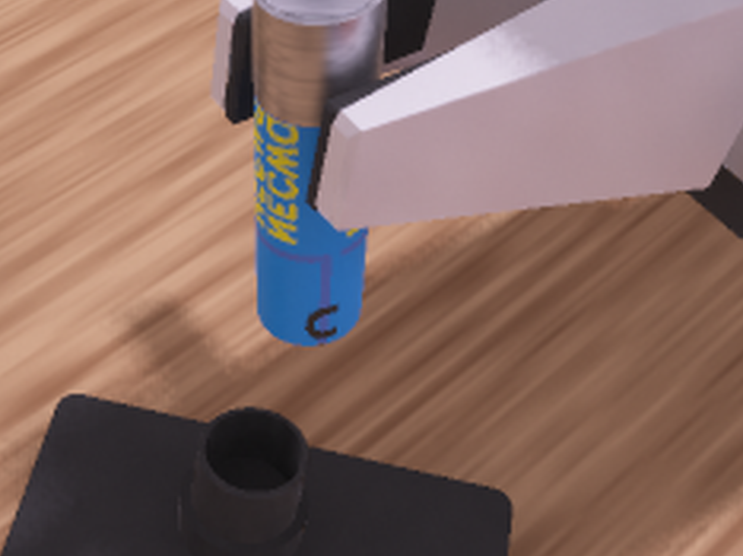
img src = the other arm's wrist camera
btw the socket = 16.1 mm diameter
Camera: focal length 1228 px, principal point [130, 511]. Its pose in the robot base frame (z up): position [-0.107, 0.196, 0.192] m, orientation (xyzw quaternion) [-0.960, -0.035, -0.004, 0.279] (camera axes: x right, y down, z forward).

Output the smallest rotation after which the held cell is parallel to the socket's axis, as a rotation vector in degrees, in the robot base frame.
[1, 7, 0]
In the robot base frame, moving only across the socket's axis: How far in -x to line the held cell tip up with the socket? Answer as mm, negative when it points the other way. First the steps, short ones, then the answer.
Move right ≈ -3.7 mm, along [0.99, -0.16, 0.00]
Move away from the camera ≈ 0.9 mm, along [0.16, 0.99, 0.00]
x: -3.7 × 0.99 + 0.9 × 0.16 = -3.5 mm
Answer: +3.5
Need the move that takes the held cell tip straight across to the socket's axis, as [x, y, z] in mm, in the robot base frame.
[-3.5, 1.5, 0.0]
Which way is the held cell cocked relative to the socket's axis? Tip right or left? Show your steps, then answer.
Tip at [308, 308]
30 mm back along its center line: [314, 133]
If it were straight, that would be at [347, 136]
The difference has a component of 32.2 px left
At about 8.51 px/mm, that's 32.2 / 8.51 = 3.8 mm
Its rear end leans asin(3.8 / 30) = 7° that way, so its tip points right
Answer: right
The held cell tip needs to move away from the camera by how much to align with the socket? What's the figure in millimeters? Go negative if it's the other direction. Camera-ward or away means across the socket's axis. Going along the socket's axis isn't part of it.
+0.9
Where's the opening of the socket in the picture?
[253, 450]
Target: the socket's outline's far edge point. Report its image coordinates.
[262, 412]
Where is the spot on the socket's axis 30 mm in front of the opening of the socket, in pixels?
[277, 330]
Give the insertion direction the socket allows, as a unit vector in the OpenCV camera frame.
[-0.03, 0.54, 0.84]
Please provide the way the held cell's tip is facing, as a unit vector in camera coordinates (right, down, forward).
[0.10, 0.55, 0.83]
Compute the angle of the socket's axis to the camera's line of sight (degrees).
36°
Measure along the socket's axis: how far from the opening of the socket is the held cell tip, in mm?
36.6 mm
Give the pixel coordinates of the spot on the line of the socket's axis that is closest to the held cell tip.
[283, 298]
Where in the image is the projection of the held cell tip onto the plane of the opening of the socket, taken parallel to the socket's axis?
[275, 459]
